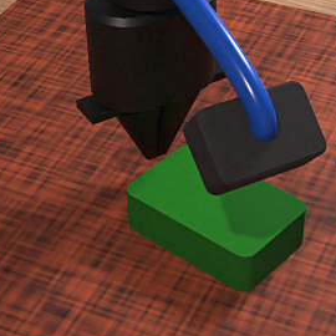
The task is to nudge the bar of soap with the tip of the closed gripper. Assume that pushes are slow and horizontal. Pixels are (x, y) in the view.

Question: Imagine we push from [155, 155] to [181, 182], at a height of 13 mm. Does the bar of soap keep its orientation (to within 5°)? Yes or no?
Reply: Yes
